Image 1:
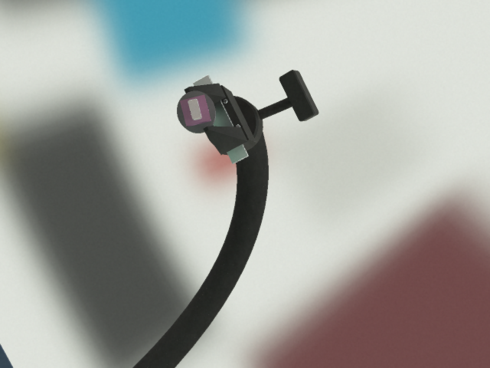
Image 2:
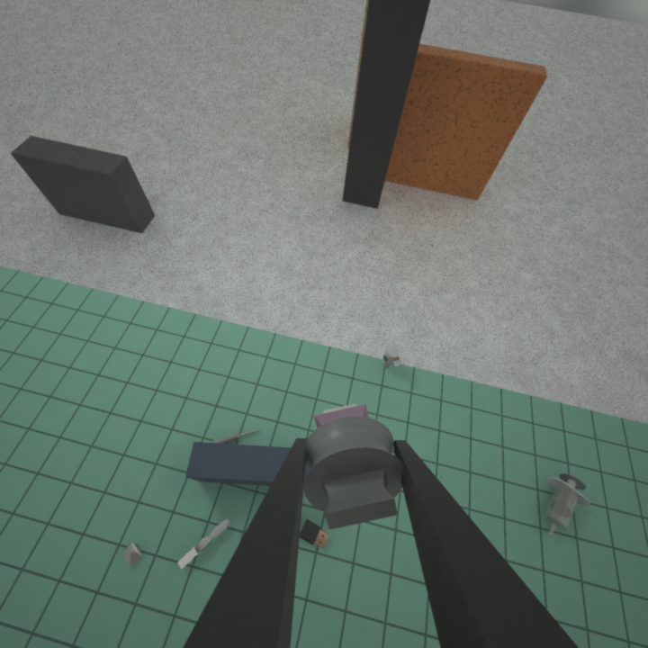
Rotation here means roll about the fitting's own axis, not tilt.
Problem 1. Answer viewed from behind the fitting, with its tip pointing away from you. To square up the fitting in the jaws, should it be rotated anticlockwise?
no

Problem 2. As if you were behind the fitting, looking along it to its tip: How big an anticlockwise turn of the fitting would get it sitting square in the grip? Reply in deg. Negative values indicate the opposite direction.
-12
